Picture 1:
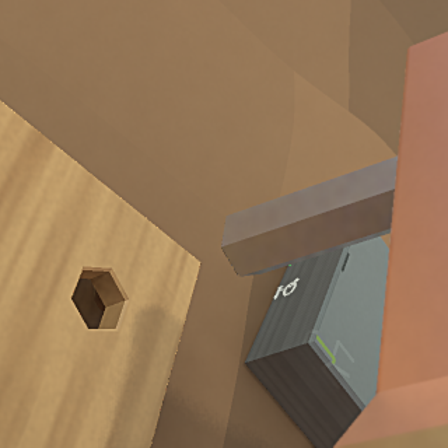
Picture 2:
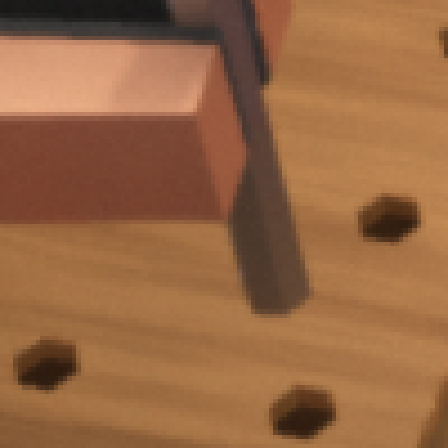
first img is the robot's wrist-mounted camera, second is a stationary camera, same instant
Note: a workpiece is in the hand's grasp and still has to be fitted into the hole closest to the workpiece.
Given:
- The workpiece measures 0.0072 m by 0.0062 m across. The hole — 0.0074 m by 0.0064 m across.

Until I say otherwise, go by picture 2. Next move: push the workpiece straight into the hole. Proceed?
Not yet. Roll the workpiece 7.3° clockwise, as seen from its back end. Then guide it straight in.
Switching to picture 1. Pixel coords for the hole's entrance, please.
(101, 298)
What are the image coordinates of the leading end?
(240, 246)
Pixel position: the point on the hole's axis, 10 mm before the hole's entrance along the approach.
(171, 272)
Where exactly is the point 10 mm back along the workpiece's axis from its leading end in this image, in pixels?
(322, 219)
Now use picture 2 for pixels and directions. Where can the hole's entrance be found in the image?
(301, 411)
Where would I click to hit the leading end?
(278, 294)
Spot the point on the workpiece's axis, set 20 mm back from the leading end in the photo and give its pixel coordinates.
(245, 165)
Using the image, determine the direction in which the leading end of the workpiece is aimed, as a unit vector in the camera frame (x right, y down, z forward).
[0.04, 0.69, 0.72]
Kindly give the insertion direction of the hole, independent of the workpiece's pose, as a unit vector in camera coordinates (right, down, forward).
[0.02, 0.70, 0.71]
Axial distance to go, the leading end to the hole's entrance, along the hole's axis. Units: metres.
0.0190 m
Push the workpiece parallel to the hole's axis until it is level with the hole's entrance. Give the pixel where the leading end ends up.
(302, 412)
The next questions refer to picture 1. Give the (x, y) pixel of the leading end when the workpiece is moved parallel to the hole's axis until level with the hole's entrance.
(101, 298)
